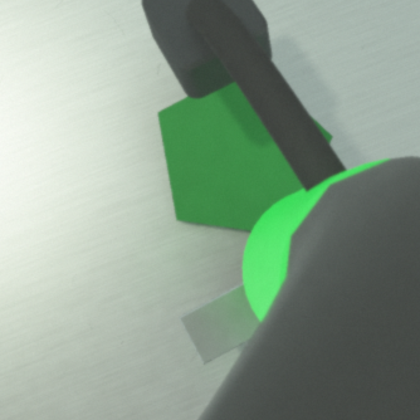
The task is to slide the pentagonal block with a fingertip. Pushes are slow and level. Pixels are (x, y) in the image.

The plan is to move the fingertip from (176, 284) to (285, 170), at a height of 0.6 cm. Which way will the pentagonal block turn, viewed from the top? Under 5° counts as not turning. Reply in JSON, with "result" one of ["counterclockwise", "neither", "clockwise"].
{"result": "counterclockwise"}
